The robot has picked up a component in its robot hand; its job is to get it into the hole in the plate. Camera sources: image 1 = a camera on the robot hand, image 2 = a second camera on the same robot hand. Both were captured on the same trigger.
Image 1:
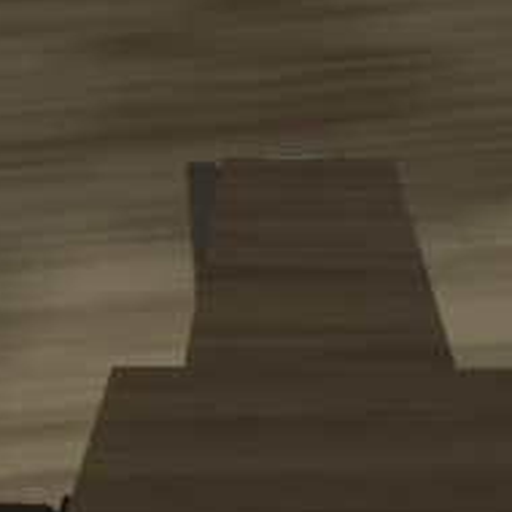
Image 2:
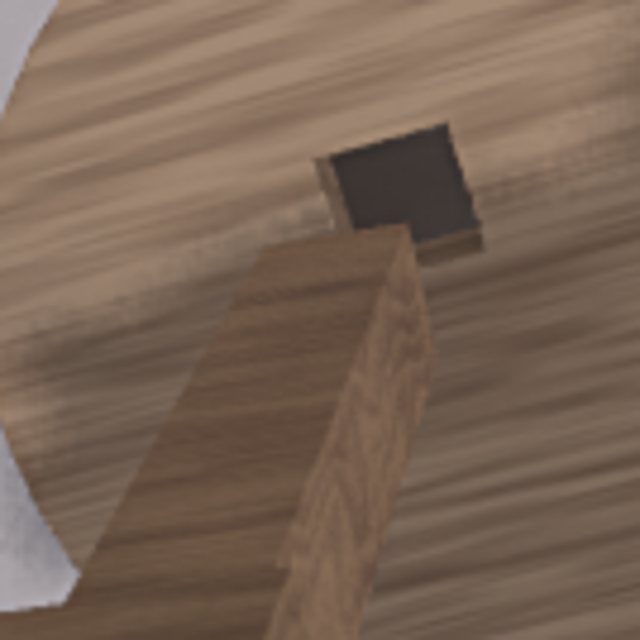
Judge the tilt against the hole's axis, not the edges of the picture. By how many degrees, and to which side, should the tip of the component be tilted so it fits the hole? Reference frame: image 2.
3° to the left

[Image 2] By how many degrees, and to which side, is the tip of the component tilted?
3° to the right

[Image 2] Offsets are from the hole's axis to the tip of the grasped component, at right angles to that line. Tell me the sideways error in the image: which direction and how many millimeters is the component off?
Left, 2 mm

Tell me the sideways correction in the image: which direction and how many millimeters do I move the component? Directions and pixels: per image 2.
Right, 2 mm

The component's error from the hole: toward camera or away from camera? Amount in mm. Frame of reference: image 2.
Away from camera, 4 mm.

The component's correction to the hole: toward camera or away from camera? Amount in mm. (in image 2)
Toward camera, 4 mm.

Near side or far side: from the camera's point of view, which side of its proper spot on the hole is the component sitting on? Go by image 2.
Far side

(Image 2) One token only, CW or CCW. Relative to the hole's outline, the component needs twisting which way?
CCW
